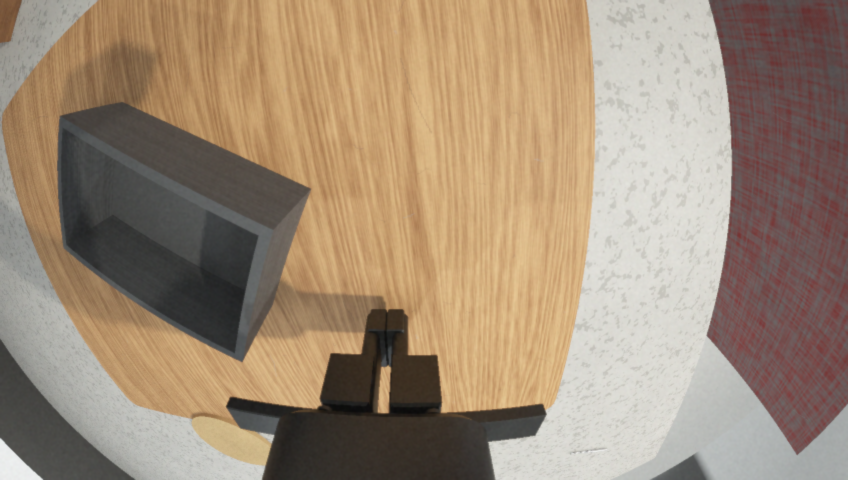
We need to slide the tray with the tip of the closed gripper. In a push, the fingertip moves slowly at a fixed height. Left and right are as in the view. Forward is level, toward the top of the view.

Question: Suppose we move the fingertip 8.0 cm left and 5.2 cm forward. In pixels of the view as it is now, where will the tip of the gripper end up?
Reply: [207, 231]

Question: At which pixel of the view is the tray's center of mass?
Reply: [167, 216]

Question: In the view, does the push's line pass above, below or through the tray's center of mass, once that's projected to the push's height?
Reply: Through it

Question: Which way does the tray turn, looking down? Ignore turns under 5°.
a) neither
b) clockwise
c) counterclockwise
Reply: a

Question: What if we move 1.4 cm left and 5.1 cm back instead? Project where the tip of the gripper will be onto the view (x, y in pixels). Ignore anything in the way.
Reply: [370, 392]
